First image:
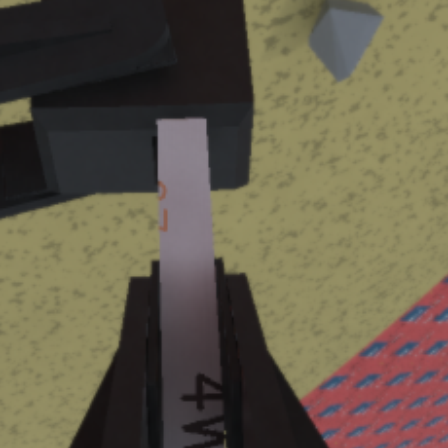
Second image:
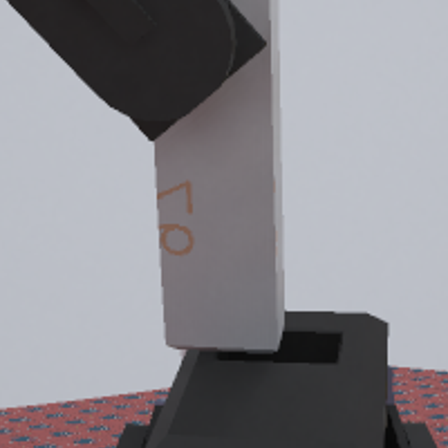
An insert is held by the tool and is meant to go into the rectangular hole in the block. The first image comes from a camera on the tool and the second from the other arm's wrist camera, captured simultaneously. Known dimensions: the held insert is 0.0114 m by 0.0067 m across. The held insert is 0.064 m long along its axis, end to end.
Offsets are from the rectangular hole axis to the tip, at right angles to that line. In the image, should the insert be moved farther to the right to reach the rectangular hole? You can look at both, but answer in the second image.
Yes
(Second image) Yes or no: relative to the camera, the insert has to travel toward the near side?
Yes
